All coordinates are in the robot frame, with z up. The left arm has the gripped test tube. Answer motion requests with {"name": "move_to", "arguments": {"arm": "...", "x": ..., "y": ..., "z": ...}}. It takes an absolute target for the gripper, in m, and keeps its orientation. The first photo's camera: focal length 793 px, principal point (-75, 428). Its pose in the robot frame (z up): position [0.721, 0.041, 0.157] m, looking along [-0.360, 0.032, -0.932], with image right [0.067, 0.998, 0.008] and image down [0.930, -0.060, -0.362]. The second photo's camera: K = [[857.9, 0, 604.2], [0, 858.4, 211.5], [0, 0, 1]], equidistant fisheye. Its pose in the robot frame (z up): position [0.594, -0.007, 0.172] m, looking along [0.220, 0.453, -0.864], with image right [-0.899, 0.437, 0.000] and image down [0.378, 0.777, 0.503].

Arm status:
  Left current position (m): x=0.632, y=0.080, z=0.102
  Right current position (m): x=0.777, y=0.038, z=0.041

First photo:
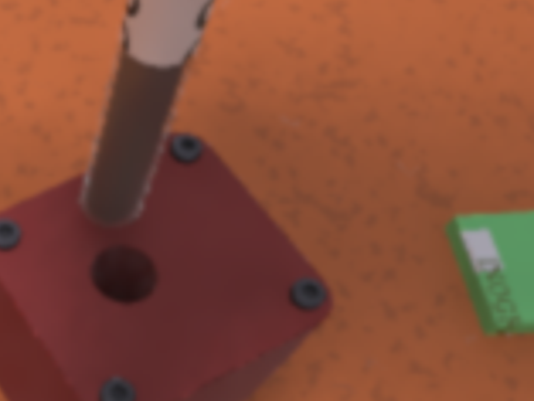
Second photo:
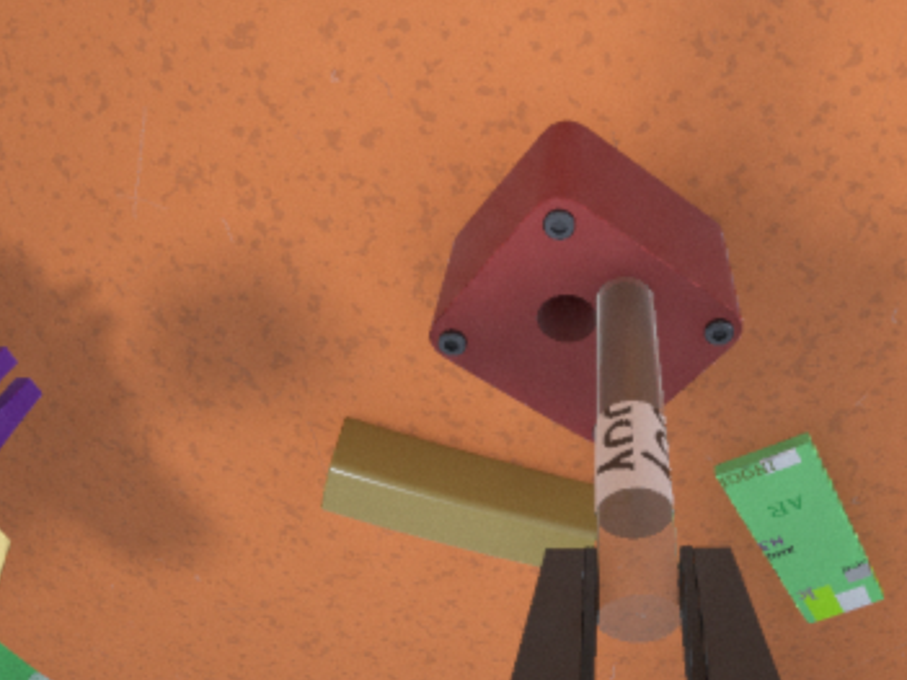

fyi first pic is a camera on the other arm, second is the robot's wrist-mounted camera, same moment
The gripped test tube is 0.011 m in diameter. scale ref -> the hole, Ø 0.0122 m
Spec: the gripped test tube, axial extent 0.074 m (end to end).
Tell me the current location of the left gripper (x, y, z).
x=0.632, y=0.080, z=0.102
